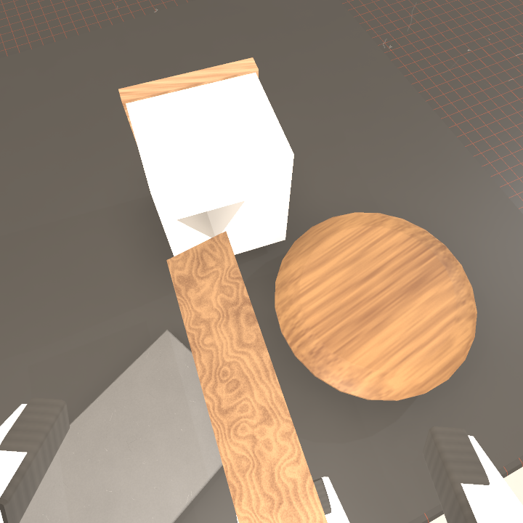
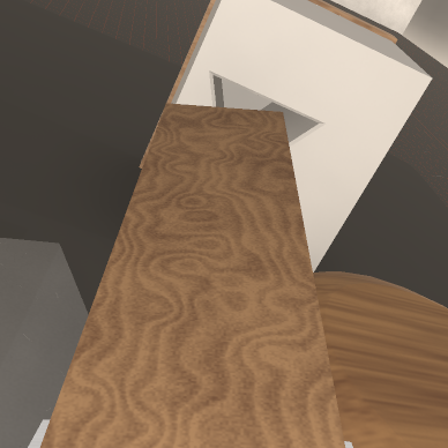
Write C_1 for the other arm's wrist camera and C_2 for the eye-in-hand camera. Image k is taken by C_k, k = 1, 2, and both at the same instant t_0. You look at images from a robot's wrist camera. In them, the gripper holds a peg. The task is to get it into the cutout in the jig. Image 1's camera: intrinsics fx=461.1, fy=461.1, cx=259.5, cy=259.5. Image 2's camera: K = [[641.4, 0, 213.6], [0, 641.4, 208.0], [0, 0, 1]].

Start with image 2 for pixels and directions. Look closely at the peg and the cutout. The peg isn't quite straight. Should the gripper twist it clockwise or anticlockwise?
clockwise
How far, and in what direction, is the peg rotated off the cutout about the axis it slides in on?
21 degrees counterclockwise
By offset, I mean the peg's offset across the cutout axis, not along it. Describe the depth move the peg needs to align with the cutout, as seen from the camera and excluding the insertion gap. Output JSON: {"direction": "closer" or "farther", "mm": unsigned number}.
{"direction": "farther", "mm": 2.0}
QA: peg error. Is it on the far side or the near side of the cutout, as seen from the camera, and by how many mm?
Near side, 2.0 mm
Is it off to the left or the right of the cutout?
left
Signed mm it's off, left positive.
9.2 mm
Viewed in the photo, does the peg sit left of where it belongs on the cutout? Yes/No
Yes
